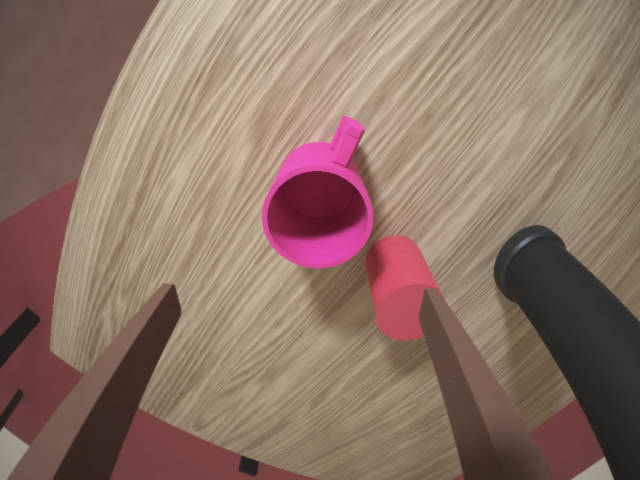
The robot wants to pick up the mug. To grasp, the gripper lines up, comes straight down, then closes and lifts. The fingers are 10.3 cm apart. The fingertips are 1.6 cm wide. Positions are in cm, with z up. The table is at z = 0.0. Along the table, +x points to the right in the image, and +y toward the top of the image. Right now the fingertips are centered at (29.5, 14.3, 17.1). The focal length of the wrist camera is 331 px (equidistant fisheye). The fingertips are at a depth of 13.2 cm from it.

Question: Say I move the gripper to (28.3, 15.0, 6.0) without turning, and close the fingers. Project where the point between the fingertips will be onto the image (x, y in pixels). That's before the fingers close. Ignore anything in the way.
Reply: (290, 195)

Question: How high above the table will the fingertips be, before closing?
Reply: 6.0 cm

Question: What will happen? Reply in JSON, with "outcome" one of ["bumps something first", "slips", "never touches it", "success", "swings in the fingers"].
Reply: {"outcome": "bumps something first"}

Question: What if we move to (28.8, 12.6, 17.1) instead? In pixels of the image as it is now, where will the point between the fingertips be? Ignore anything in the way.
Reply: (281, 333)
